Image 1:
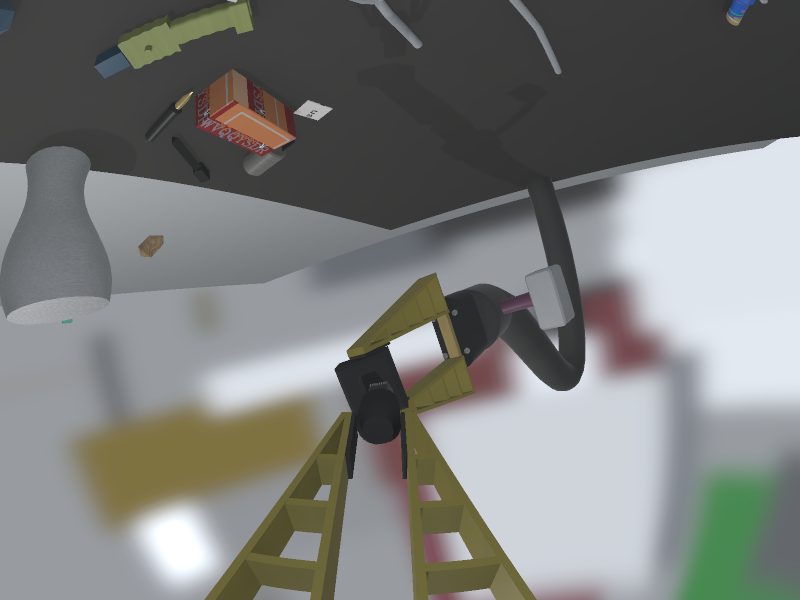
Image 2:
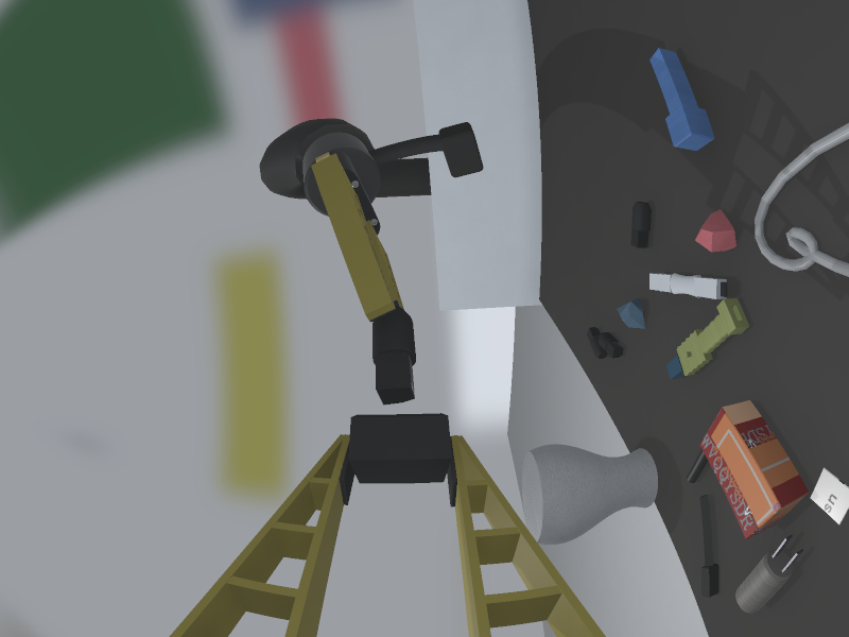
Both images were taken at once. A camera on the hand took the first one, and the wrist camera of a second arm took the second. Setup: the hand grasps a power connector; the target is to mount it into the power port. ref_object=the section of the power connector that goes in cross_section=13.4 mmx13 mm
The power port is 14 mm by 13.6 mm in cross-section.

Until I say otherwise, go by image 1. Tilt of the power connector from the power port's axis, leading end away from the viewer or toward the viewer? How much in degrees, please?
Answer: 2° toward
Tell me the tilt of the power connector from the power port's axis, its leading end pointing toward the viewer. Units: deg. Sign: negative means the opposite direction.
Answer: 2
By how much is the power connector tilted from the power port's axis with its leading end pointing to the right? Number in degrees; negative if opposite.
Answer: -1
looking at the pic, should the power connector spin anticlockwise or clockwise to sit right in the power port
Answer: anticlockwise
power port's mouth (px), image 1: [371, 385]
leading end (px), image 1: [381, 395]
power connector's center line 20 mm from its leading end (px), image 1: [379, 409]
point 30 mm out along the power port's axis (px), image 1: [366, 403]
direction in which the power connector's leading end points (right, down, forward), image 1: [0.00, -0.08, 1.00]
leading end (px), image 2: [396, 395]
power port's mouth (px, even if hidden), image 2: [405, 428]
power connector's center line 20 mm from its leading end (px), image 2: [394, 354]
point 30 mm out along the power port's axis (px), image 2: [404, 364]
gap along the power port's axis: 11.8 mm
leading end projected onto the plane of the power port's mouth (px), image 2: [396, 423]
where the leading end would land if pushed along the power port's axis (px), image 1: [382, 388]
